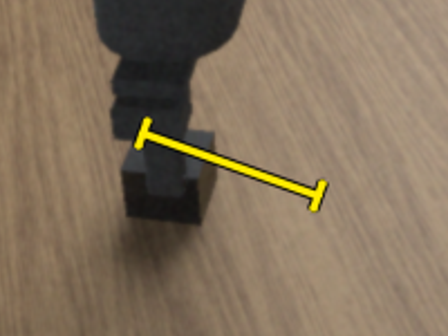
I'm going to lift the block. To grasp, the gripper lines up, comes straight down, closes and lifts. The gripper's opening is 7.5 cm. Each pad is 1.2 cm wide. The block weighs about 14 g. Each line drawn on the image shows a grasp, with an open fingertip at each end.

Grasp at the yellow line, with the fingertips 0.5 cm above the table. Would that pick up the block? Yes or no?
No
